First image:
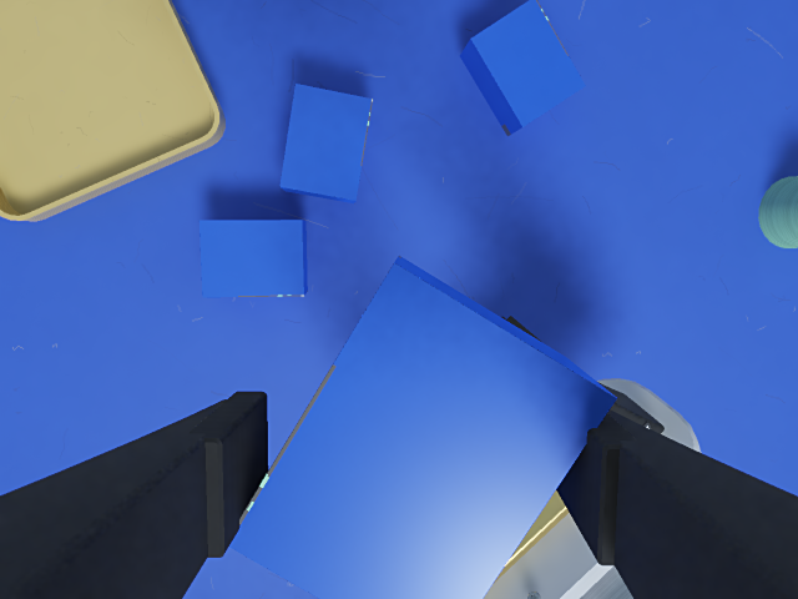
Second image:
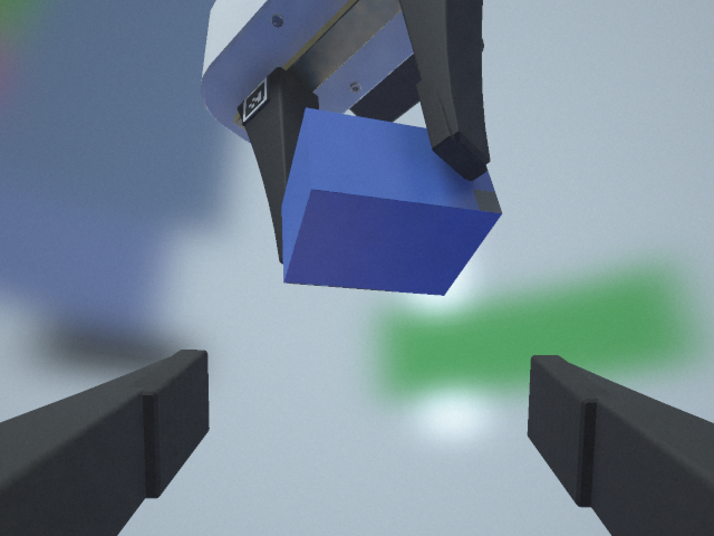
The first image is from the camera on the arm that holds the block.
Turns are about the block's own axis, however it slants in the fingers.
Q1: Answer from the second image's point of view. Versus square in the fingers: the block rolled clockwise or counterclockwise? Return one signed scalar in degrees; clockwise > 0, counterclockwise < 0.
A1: -31
